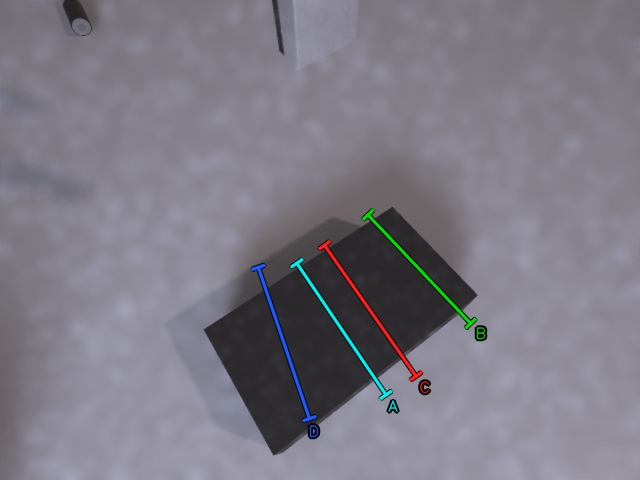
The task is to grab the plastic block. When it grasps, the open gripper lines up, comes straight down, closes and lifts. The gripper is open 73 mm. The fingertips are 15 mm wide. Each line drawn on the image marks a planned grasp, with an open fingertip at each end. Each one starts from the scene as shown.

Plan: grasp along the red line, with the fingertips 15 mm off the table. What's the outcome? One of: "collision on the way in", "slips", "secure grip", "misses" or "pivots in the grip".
secure grip

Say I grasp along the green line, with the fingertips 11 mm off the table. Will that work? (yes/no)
yes

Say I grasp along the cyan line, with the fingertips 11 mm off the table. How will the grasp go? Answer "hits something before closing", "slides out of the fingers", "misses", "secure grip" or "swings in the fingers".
secure grip
